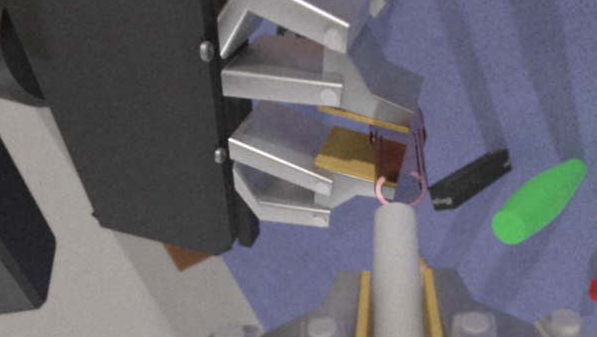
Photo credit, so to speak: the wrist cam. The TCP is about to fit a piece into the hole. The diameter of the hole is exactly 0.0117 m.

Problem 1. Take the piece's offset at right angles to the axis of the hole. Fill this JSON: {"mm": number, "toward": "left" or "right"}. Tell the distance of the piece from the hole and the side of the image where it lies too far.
{"mm": 2.1, "toward": "left"}
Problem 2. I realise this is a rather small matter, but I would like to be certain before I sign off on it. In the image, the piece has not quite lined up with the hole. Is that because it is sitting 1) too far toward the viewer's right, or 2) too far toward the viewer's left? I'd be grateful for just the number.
2
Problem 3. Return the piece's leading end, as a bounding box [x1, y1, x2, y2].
[374, 202, 416, 232]
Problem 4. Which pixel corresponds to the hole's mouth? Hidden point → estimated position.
[401, 189]
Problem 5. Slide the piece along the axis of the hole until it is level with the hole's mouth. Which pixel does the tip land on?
[393, 190]
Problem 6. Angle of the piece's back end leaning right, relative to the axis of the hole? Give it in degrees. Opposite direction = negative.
-1
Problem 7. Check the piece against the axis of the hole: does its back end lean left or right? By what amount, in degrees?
Left, 1°
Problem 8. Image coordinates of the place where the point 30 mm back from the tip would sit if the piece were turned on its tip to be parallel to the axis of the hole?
[399, 313]
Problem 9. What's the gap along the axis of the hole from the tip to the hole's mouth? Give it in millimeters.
11.3 mm
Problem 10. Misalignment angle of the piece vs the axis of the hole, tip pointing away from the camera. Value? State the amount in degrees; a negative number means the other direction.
-2
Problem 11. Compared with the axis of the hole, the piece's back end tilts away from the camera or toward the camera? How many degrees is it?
Away, 2°
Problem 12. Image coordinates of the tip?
[395, 218]
